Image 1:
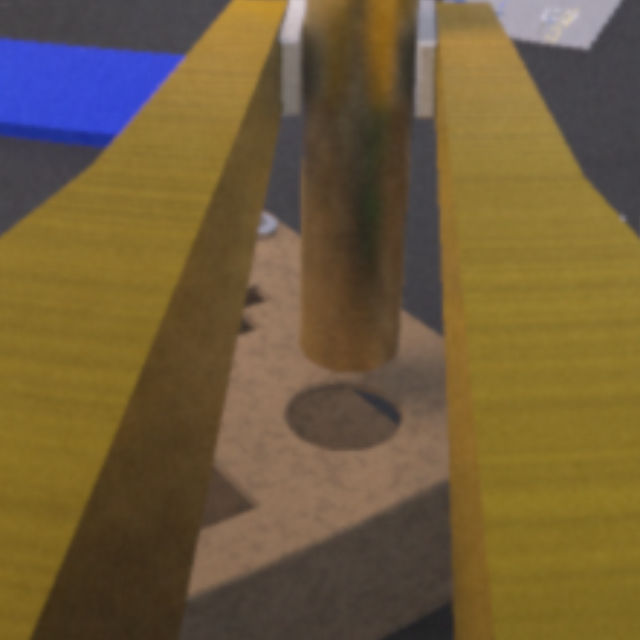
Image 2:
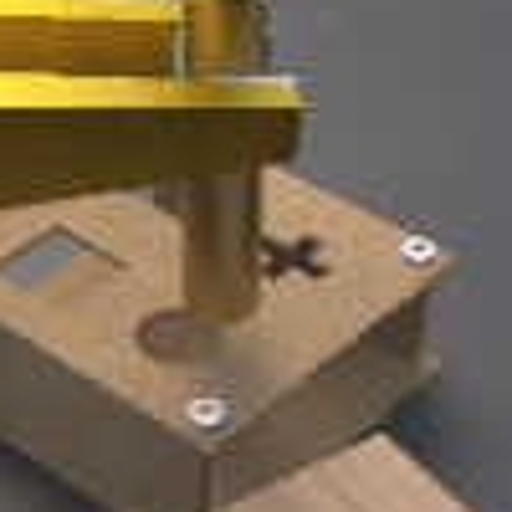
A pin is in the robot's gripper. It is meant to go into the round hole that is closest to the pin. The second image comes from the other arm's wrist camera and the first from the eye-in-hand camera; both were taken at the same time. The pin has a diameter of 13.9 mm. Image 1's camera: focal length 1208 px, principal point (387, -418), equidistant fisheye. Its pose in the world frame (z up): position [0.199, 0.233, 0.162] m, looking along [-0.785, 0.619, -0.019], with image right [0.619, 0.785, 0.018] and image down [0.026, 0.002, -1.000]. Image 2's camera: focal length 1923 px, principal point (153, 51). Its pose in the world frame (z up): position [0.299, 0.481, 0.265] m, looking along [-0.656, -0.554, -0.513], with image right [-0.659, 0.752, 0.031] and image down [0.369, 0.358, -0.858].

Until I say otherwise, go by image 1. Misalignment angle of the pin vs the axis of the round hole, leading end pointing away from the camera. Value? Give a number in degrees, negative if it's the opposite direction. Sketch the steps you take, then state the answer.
If it were straight, the pin would be seen about 53° from end-on
It's seen about 51° from end-on
Its tail end leans 53 - 51 = 2° nearer to the camera, so its leading end points further from the camera
=> 2
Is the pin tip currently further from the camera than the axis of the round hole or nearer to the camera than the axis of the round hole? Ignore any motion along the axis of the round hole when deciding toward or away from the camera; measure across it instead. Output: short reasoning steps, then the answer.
Image 1: leading end at (349, 342), round hole at (345, 413)
Image 2: leading end at (220, 299), round hole at (178, 336)
Let g be the gap along the axis, d the offset away from image 1's camera, and s the offset to the right in image 1
s ≈ 0.5 mm
In image 1 it looks 10.5 mm out along the axis: 0.76 g + 0.65 d = 10.5
In image 2 it looks 7.1 mm across the axis (right is positive): 0.97 d + 0.25 s = 7.1
Solving: g = 7.7 mm, d = 7.2 mm
=> further
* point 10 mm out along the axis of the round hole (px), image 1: (345, 359)
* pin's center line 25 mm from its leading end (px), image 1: (354, 198)
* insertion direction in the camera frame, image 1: [-0.02, 1.00, 0.02]
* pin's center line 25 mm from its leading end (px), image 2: (222, 185)
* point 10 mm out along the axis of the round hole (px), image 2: (181, 292)
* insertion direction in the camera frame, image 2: [-0.03, 0.86, 0.51]
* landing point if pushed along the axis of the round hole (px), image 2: (218, 334)
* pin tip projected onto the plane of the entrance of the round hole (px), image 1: (348, 383)
